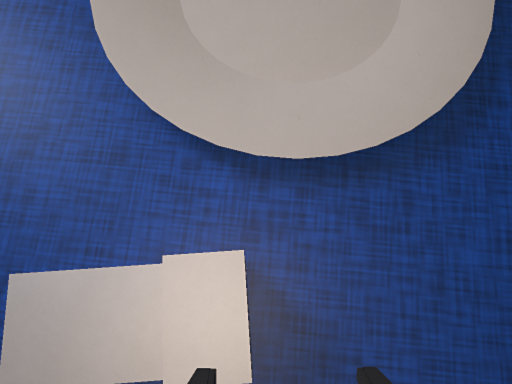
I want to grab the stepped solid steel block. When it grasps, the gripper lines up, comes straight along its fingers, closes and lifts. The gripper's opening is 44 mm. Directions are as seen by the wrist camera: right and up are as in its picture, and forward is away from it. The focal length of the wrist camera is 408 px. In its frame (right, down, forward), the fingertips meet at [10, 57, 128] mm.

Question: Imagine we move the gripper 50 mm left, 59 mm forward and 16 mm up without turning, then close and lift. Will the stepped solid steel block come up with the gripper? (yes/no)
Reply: no
